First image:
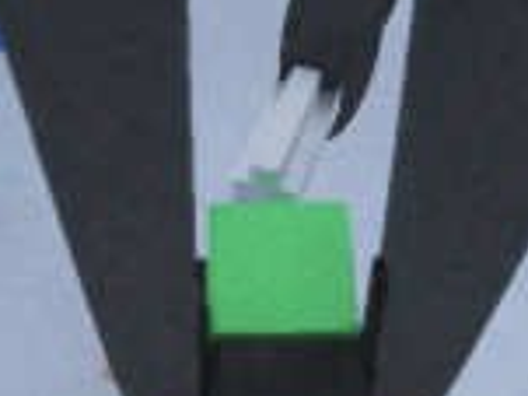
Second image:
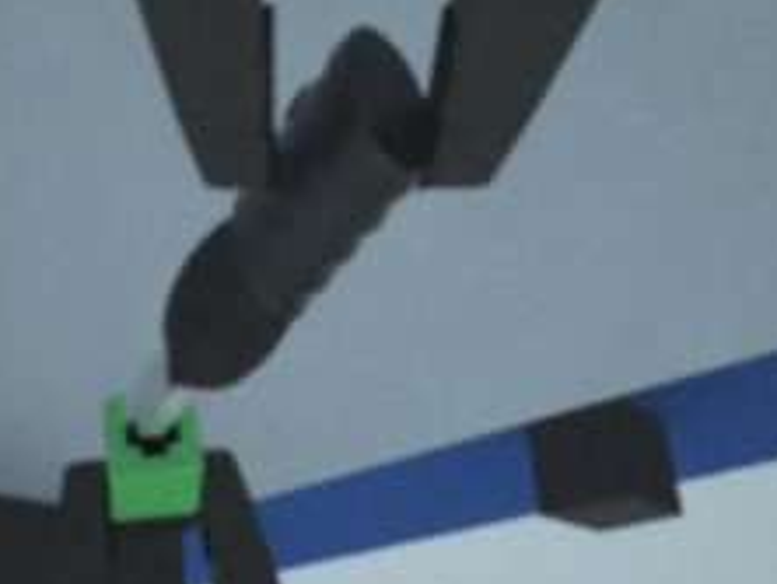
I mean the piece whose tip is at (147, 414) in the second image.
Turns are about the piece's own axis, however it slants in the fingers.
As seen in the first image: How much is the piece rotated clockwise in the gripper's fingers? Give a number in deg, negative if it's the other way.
9.3

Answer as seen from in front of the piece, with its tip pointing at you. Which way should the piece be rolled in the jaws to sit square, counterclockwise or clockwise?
Counterclockwise
